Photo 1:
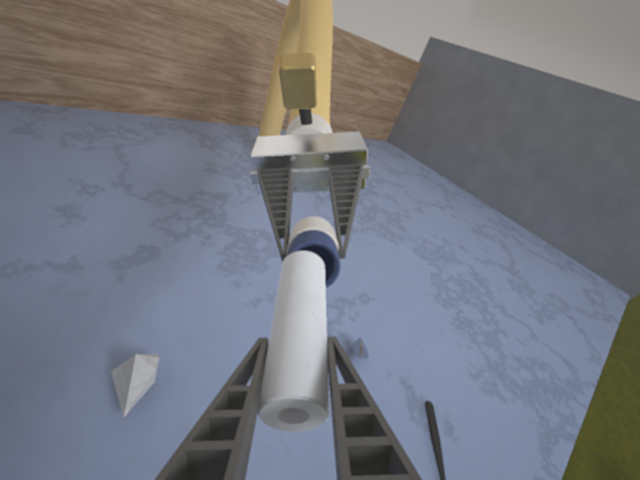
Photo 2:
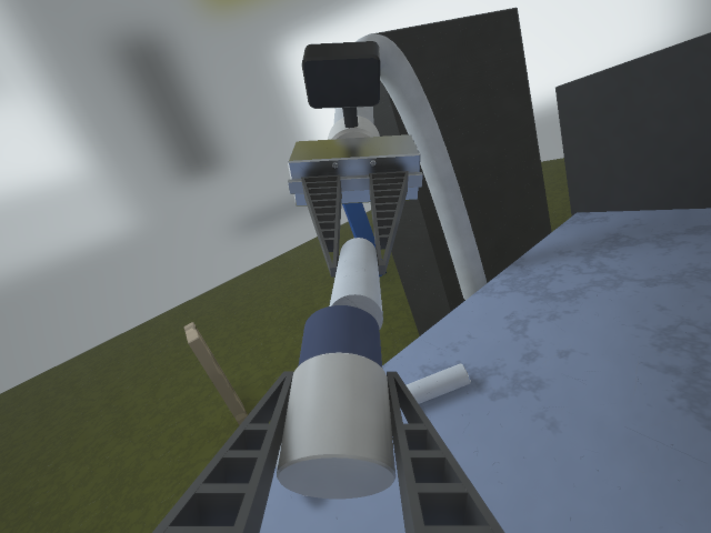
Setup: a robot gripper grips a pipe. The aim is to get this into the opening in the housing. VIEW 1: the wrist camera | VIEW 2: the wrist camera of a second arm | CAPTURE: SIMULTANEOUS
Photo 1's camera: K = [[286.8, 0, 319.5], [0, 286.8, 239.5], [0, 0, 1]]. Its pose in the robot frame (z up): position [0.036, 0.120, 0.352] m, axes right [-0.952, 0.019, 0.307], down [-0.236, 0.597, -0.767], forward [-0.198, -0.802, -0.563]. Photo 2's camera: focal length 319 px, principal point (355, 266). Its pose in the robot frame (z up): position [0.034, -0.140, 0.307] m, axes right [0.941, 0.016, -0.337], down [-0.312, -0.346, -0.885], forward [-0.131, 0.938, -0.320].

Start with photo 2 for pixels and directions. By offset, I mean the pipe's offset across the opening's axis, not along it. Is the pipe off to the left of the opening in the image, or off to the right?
It's off to the right.
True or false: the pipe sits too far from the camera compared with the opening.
False
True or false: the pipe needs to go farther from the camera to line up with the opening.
True
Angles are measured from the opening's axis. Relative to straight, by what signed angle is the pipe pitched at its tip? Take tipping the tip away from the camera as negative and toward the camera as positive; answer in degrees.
+16°
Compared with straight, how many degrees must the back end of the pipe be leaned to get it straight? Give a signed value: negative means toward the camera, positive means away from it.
-16°
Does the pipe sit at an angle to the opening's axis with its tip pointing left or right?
left
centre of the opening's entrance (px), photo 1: (313, 267)
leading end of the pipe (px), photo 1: (303, 268)
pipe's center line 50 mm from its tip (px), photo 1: (298, 338)
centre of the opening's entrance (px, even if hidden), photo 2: (342, 330)
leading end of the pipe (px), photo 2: (355, 319)
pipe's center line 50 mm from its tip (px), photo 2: (357, 274)
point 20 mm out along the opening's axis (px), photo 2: (343, 299)
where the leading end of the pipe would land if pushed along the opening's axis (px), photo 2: (355, 328)
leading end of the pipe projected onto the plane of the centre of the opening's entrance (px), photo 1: (303, 264)
